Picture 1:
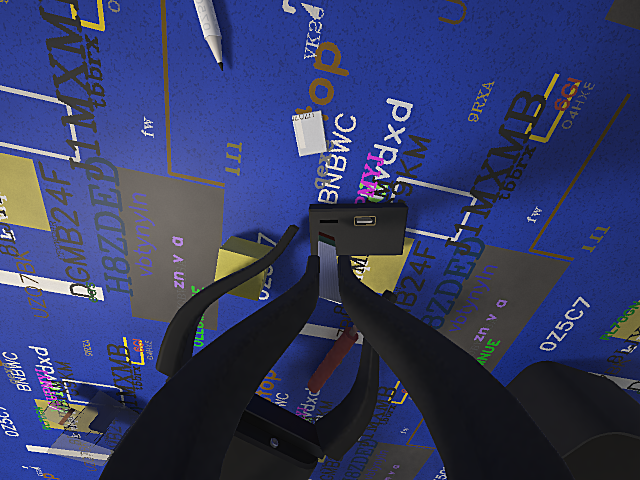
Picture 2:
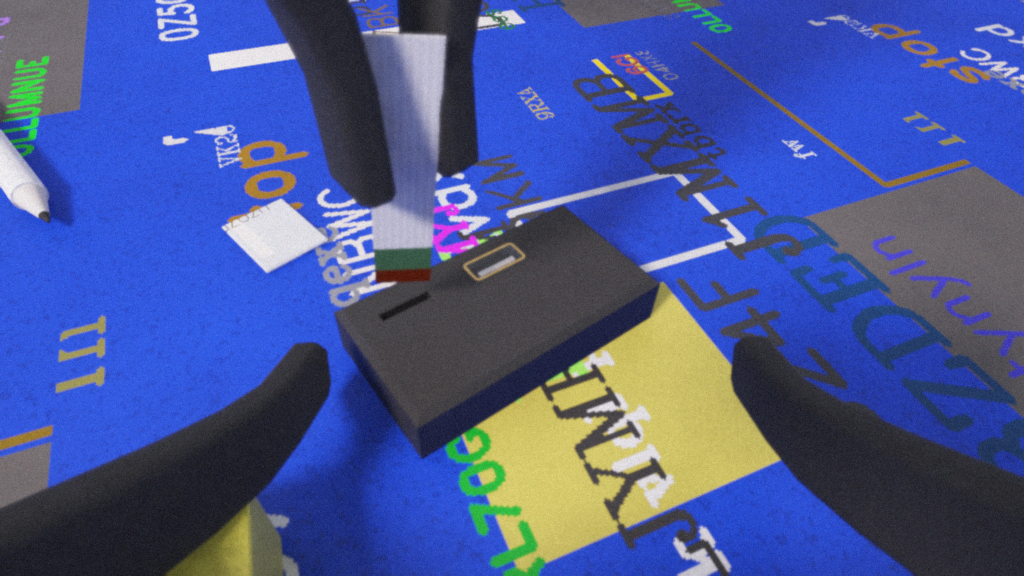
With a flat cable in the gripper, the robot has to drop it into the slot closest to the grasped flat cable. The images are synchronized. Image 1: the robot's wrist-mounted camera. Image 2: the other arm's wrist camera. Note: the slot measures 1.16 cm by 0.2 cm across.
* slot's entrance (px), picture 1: [329, 221]
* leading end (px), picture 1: [326, 234]
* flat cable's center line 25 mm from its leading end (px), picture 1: [328, 260]
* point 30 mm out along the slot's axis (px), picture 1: [330, 241]
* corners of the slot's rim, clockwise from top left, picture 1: [320, 220], [338, 220], [338, 222], [320, 223]
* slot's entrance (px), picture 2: [405, 304]
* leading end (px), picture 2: [402, 280]
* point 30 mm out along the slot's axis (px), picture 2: [389, 190]
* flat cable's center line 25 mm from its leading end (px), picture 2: [403, 186]
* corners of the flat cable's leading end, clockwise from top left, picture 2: [375, 280], [429, 278], [430, 280], [375, 283]
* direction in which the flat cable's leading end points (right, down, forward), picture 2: [-0.14, 0.59, 0.79]
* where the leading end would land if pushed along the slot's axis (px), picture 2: [408, 320]
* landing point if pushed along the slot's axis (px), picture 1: [326, 227]
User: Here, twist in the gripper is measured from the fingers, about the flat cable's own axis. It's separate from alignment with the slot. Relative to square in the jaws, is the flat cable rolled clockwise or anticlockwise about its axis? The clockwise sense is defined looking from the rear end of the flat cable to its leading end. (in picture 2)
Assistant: clockwise
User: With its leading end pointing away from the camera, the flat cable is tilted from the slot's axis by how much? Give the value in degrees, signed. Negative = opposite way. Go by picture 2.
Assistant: 7.9
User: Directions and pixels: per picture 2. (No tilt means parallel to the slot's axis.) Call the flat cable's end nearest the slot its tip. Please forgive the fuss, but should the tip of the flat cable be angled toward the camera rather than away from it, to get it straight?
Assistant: Yes
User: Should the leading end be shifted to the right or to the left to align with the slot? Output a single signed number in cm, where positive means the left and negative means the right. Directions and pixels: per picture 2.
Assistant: 0.0
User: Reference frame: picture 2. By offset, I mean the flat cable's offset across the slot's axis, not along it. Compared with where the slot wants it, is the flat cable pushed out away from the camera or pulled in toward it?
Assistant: Pulled in
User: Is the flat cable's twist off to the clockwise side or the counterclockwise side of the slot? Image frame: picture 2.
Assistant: clockwise
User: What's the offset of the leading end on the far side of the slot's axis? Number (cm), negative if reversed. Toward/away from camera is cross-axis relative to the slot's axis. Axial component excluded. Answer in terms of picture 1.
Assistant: 0.4
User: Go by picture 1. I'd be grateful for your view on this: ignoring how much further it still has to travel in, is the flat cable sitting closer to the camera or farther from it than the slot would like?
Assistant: farther
